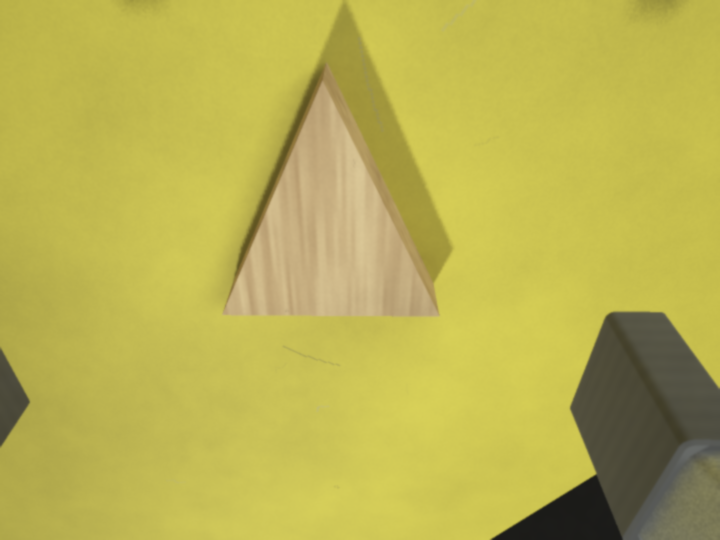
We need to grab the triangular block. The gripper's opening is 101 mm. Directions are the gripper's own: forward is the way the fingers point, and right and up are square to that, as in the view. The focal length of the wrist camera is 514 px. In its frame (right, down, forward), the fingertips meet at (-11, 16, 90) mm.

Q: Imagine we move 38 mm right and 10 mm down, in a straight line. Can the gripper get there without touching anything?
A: Yes
